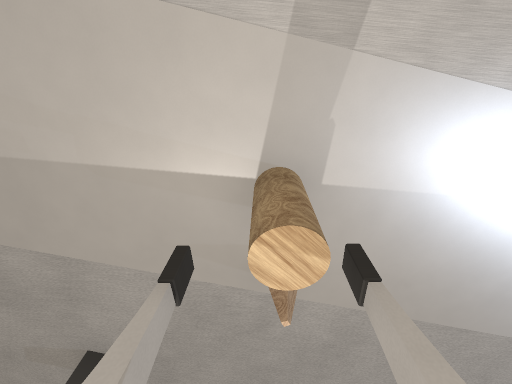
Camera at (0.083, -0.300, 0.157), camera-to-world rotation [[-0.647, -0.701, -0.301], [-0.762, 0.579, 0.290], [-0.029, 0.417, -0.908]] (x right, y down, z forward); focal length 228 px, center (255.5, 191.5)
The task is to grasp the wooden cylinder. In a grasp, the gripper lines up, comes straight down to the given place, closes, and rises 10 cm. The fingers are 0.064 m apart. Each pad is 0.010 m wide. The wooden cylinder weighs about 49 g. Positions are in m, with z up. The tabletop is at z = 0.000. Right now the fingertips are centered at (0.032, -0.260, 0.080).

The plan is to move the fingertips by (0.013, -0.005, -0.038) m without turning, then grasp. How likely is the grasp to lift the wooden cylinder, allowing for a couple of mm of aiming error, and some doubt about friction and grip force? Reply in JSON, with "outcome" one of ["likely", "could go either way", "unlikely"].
{"outcome": "unlikely"}
